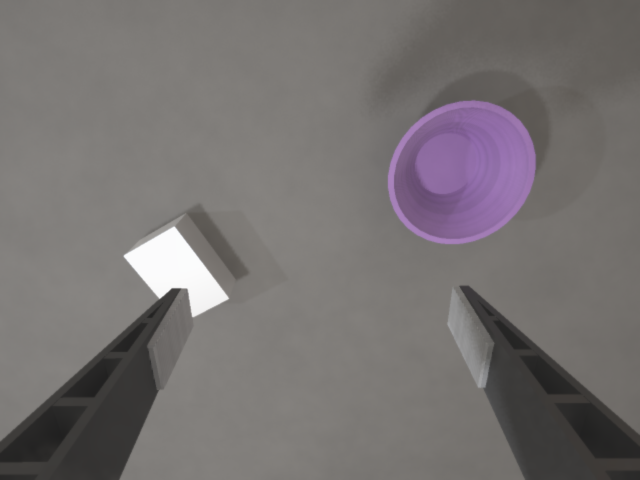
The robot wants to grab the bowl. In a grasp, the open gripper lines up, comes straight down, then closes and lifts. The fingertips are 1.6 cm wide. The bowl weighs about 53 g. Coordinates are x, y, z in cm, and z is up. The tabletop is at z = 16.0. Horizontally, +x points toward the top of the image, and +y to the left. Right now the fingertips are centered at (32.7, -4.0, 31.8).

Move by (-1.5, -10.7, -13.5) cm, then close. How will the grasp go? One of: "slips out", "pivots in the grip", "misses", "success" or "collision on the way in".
collision on the way in
